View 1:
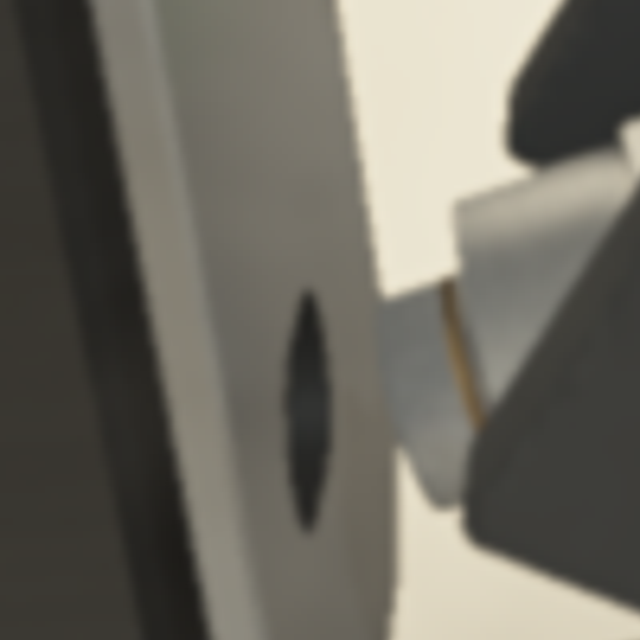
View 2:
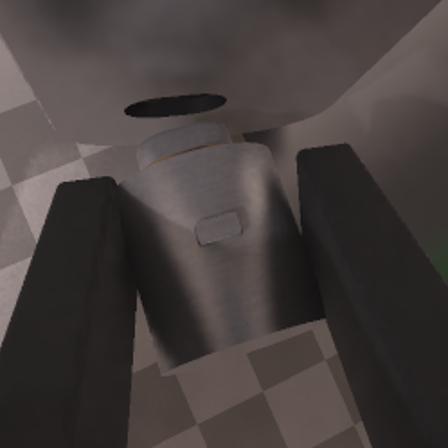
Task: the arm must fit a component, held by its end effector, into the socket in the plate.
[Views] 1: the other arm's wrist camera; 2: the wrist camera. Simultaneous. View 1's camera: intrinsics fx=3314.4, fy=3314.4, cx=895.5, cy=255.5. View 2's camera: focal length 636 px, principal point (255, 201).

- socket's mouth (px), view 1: (308, 410)
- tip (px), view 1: (405, 406)
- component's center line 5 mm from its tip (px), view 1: (496, 375)
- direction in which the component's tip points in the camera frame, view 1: [-0.95, 0.32, -0.01]
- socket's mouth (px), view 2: (176, 106)
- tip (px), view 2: (181, 140)
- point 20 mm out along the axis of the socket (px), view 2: (195, 243)
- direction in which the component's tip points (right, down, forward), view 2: [-0.31, -0.90, 0.29]
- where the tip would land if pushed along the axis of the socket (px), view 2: (177, 106)
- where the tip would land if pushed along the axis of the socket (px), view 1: (309, 412)
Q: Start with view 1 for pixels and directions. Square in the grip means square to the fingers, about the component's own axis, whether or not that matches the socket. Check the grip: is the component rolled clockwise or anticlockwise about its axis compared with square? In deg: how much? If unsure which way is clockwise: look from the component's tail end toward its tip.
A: clockwise, 4°
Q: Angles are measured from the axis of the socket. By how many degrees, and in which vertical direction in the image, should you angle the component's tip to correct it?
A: 15° up
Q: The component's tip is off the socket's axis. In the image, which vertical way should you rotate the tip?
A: Up
